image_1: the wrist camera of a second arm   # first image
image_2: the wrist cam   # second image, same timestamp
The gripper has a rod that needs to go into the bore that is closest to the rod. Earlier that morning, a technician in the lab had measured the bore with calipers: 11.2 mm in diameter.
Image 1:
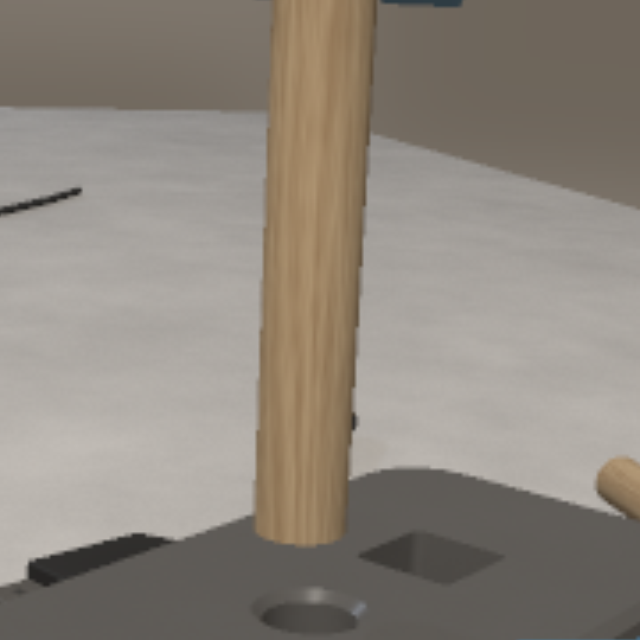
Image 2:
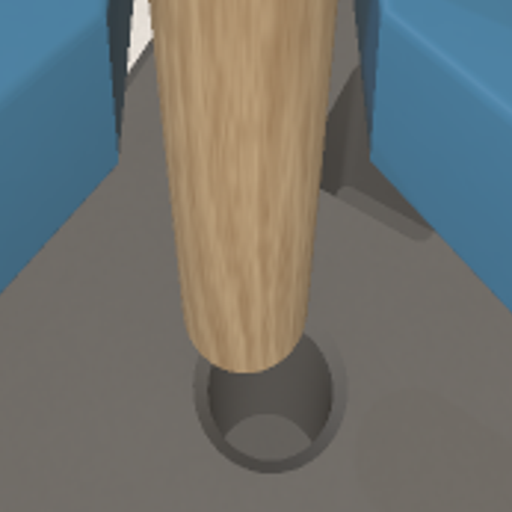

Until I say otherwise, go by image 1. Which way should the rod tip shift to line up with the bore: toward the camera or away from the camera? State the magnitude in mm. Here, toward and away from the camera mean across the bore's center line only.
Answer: 4.3 mm toward

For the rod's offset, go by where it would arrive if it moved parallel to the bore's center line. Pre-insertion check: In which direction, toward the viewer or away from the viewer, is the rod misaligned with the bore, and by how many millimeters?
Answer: Away from the viewer, 4.3 mm

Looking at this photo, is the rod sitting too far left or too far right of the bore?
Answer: It's sitting too far left.
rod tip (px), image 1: [299, 529]
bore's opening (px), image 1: [310, 610]
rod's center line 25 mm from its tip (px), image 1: [309, 314]
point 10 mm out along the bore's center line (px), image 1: [314, 528]
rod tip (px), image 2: [245, 304]
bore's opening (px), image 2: [270, 384]
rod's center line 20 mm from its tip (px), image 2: [244, 212]
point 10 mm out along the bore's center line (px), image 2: [272, 348]
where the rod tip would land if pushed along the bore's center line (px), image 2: [245, 336]
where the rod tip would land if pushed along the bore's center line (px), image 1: [296, 595]

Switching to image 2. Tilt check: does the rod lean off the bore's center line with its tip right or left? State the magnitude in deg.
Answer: 0°
